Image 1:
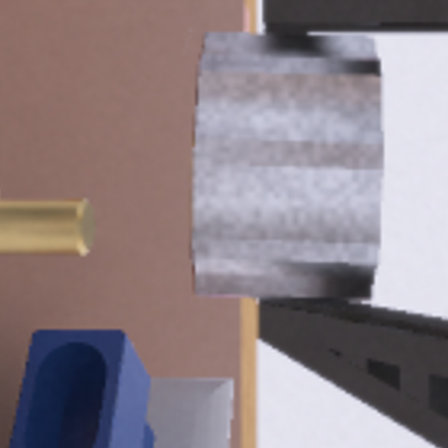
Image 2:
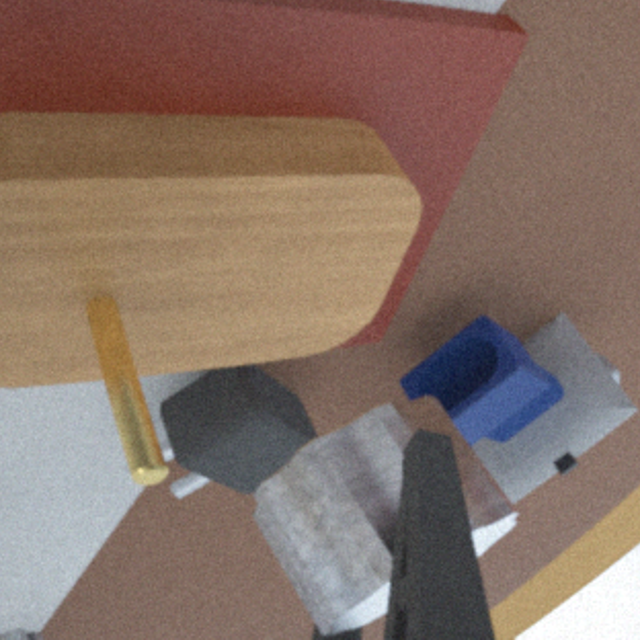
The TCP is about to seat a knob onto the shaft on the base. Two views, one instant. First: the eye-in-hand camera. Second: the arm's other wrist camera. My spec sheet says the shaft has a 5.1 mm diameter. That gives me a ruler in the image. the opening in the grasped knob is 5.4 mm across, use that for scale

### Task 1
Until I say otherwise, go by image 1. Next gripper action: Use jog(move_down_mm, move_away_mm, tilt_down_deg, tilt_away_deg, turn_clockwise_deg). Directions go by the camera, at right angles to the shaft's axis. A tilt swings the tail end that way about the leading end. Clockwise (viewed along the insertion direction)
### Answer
jog(6.4, -25.1, -3, -8, 0)
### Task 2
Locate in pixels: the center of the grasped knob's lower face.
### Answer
[200, 161]
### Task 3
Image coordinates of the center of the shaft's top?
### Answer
[88, 226]
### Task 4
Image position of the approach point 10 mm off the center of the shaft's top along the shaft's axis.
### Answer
[195, 226]
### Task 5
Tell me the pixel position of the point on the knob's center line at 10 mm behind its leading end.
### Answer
[288, 164]
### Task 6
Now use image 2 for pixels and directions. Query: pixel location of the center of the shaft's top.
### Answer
[151, 477]
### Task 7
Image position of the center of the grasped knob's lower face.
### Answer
[347, 460]
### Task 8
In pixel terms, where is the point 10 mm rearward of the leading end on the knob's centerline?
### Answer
[386, 520]
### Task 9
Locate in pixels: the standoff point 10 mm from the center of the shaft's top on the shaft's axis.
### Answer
[174, 544]
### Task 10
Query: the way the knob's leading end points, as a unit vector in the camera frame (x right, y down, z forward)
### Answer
[-0.54, -0.65, 0.54]
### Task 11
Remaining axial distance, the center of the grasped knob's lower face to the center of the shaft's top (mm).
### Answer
5.4 mm
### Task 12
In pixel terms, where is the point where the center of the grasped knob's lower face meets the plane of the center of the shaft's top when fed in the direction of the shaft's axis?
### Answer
[331, 429]
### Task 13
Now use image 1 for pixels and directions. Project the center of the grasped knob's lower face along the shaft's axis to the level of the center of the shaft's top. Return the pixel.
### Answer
[154, 162]
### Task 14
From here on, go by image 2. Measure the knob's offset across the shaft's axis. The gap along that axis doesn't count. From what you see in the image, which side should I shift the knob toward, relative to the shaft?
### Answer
The left
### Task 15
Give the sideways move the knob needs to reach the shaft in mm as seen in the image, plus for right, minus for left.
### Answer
-25.3 mm
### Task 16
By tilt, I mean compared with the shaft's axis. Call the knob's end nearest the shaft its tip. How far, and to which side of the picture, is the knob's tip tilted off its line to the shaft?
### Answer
6° to the left
